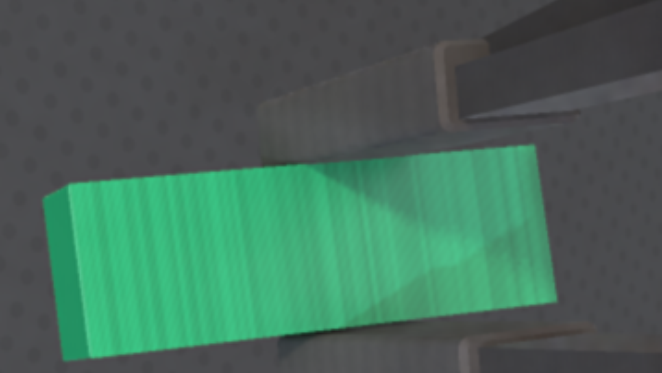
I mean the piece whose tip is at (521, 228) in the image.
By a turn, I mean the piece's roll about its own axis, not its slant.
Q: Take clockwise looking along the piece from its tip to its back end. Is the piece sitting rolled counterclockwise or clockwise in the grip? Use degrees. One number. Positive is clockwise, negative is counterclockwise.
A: 4

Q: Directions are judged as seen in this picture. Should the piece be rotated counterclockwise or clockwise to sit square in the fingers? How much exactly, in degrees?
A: clockwise, 4°

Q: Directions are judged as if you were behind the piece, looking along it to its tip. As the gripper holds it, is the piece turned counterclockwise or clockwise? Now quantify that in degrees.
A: counterclockwise, 4°

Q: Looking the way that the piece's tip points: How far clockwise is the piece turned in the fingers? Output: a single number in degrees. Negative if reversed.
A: -4
